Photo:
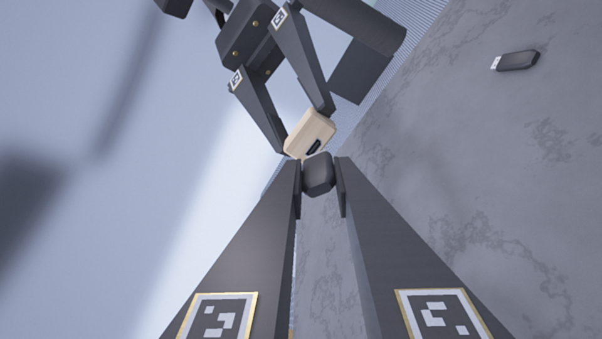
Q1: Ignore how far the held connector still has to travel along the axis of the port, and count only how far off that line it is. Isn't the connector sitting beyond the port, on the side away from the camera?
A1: Yes
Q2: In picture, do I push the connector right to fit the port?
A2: No
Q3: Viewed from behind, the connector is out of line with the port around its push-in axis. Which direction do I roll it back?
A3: Counterclockwise
